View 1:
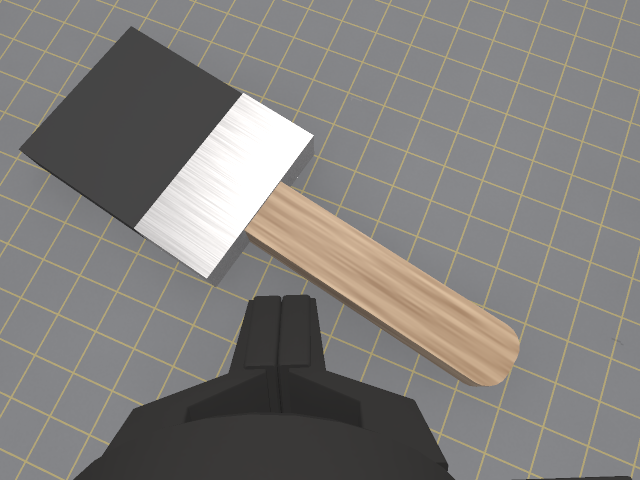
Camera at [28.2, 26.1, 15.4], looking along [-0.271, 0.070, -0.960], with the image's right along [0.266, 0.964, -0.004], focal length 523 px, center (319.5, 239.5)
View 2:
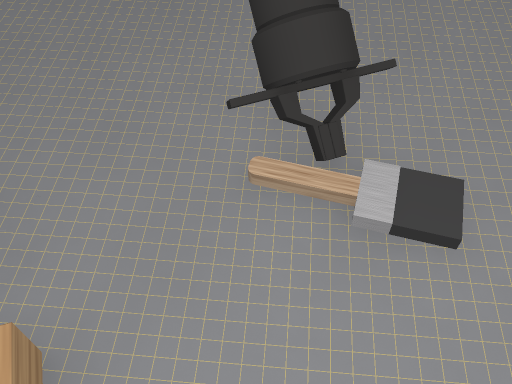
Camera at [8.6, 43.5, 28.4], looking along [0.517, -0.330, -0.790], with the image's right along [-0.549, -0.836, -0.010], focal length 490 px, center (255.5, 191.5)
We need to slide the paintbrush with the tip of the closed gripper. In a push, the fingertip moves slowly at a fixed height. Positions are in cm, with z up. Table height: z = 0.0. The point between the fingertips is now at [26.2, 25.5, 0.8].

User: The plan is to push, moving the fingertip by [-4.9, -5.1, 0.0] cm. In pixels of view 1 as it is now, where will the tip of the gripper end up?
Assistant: [75, 211]

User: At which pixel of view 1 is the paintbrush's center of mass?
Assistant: [239, 195]

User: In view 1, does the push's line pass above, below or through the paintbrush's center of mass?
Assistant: Below it

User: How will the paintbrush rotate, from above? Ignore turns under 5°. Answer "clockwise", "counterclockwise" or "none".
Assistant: clockwise

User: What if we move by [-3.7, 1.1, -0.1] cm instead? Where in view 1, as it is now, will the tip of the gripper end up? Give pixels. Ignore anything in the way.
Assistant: [290, 194]

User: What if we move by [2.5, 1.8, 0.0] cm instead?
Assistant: [371, 397]
